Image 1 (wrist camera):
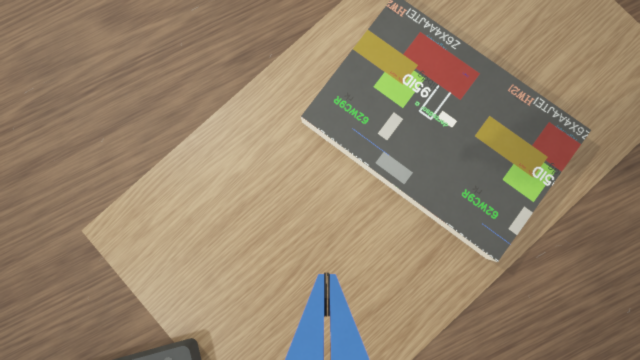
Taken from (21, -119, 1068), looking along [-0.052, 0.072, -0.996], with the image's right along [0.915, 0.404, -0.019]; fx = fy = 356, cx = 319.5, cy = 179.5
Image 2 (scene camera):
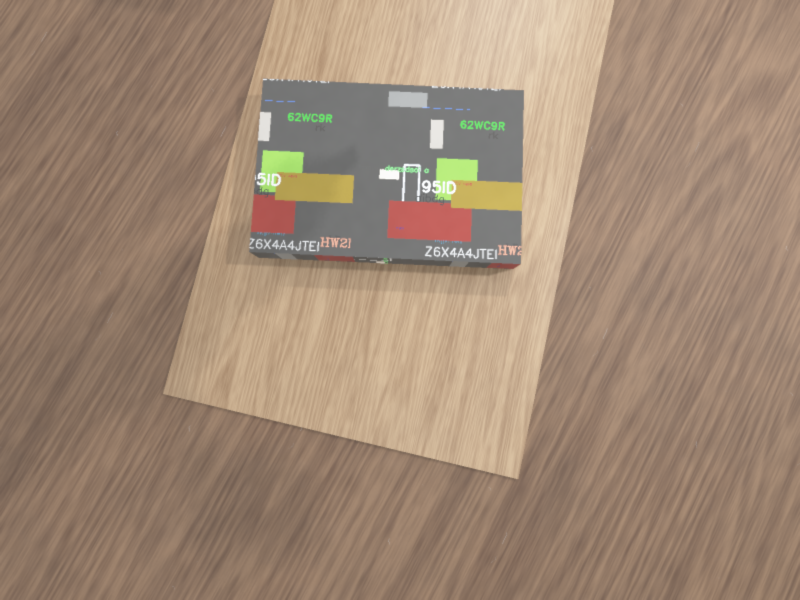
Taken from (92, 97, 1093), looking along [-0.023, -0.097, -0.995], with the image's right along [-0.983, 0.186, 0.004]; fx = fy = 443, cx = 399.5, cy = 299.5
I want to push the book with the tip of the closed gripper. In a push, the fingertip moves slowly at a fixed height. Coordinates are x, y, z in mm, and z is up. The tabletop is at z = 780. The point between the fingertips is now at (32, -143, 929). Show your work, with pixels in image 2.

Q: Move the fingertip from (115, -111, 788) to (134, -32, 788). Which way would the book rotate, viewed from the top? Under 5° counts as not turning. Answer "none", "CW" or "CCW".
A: Center of mass: (389, 175)
Path: (314, 68) to (307, 177)
Looking along the push, its line passes 58 mm right of the center of mass.
Pushing on the right turns it counterclockwise.
Answer: CCW
